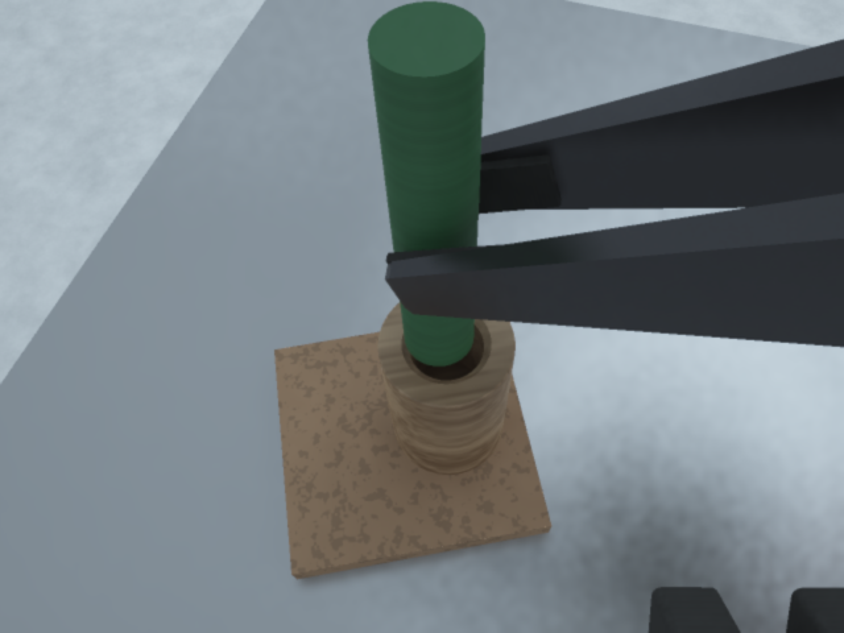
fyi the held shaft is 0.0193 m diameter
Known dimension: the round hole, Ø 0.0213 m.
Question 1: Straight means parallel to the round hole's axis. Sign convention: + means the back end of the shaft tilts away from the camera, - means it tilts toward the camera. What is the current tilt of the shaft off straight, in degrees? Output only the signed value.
+3
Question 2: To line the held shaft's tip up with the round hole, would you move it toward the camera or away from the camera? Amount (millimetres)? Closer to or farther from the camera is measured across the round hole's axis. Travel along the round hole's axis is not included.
0 mm
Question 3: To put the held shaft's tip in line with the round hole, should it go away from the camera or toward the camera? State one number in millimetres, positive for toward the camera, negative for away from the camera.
0
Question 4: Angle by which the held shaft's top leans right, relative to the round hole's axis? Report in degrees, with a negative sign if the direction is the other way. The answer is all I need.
0
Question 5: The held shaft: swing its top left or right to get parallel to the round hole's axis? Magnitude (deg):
0 deg
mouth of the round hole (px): (446,342)
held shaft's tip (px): (439,335)
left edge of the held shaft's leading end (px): (404,336)
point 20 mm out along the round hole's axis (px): (445,306)
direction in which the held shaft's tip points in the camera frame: [0.04, 0.53, 0.85]
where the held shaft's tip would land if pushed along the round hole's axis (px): (439,341)
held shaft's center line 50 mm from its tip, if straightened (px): (434,226)
